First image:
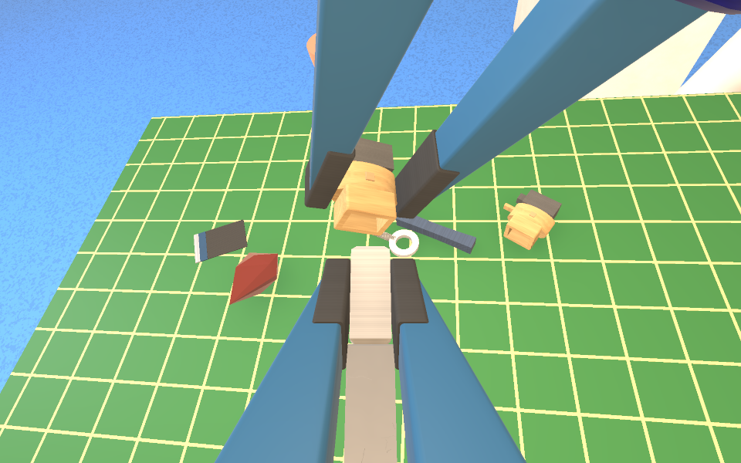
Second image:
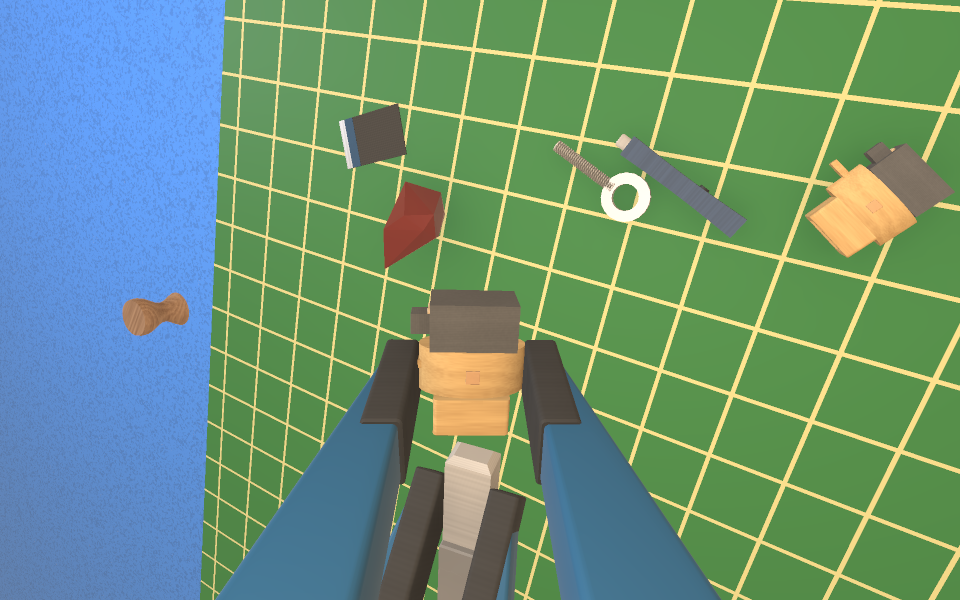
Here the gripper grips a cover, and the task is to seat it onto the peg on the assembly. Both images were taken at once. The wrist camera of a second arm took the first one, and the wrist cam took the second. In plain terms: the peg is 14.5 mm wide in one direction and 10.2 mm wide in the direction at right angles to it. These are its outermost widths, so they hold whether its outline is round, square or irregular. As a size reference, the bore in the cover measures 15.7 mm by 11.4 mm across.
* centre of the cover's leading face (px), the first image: (364, 223)
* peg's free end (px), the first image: (370, 248)
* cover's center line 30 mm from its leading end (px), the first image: (362, 163)
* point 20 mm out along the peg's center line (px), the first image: (370, 202)
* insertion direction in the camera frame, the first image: [0.00, 0.93, -0.38]
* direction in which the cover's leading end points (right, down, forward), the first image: [0.05, 0.88, -0.47]
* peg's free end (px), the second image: (473, 453)
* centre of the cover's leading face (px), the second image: (469, 419)
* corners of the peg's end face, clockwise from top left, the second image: (461, 442), (493, 451), (487, 464), (453, 455)
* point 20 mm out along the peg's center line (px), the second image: (477, 398)
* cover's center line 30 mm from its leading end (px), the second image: (473, 324)
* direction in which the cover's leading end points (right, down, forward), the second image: [-0.04, 0.95, 0.31]
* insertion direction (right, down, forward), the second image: [-0.05, 0.91, 0.42]
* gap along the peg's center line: 11 mm
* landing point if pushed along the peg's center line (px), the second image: (467, 449)
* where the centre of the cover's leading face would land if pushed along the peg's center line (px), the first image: (364, 249)

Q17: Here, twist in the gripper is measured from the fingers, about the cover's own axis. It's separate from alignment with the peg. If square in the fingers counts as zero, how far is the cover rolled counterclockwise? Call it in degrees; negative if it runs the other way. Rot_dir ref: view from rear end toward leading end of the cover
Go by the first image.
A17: +2.7

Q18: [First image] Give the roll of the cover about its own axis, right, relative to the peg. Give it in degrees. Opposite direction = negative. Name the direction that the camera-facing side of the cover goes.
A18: +22.3

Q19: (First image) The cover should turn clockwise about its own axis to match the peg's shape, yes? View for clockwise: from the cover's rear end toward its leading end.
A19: yes

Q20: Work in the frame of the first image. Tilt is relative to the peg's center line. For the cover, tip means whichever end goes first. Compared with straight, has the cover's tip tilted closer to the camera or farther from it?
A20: Closer to the camera.

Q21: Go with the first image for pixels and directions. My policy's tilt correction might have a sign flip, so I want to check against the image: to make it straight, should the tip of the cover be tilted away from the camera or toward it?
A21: The tip should be tilted away from the camera.

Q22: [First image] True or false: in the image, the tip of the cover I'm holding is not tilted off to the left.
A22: True

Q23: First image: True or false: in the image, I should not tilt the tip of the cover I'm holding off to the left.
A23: False

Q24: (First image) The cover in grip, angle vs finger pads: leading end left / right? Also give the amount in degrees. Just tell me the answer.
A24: left, 1.7°

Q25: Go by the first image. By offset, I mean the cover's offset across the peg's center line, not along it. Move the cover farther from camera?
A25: No

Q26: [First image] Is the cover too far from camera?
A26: Yes

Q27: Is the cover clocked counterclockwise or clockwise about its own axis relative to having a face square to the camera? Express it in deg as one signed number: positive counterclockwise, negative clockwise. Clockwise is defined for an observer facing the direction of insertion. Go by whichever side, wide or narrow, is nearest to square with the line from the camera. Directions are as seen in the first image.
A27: +22.7
